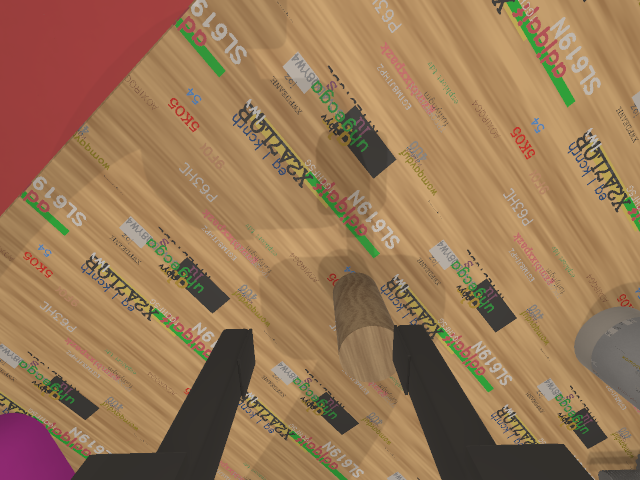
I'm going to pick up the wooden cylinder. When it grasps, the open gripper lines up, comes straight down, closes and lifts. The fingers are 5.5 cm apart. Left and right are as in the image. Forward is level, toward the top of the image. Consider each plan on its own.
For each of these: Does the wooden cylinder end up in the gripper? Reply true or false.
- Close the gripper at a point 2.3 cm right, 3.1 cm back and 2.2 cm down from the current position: false
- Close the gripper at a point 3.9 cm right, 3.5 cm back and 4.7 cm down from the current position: false
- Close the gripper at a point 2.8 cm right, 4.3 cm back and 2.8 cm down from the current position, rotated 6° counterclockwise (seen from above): false
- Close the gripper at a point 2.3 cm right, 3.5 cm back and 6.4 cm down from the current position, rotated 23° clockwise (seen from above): true
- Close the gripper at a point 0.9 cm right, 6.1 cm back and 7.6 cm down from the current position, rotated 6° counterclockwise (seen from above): false
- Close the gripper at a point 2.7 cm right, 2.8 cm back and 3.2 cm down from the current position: true
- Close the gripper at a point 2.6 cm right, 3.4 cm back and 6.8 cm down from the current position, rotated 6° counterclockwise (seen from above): true
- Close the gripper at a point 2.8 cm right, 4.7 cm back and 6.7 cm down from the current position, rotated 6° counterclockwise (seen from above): false
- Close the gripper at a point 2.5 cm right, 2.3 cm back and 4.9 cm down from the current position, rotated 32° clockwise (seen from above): true
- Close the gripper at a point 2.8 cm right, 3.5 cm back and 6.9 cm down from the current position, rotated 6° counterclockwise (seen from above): true
